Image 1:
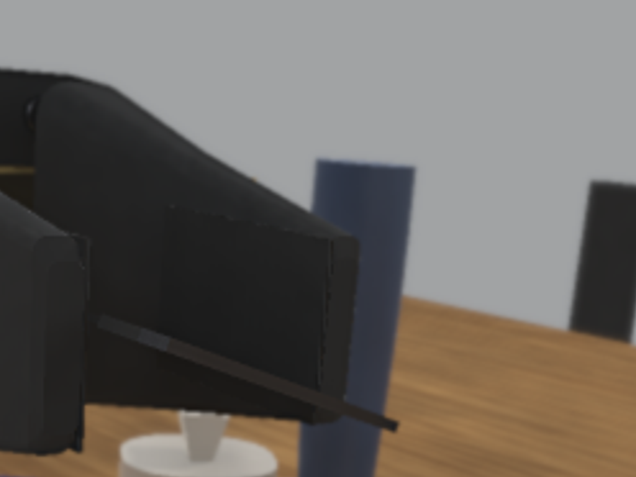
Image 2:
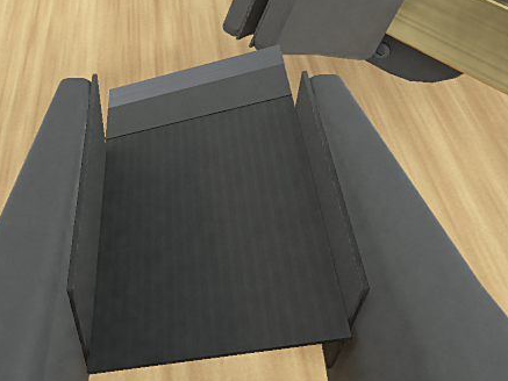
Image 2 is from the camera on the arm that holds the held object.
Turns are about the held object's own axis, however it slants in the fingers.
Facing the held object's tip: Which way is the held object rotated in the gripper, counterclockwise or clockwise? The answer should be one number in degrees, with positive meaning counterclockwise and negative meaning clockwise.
-19
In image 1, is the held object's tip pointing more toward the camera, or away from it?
Toward
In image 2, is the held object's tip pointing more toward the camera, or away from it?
Away
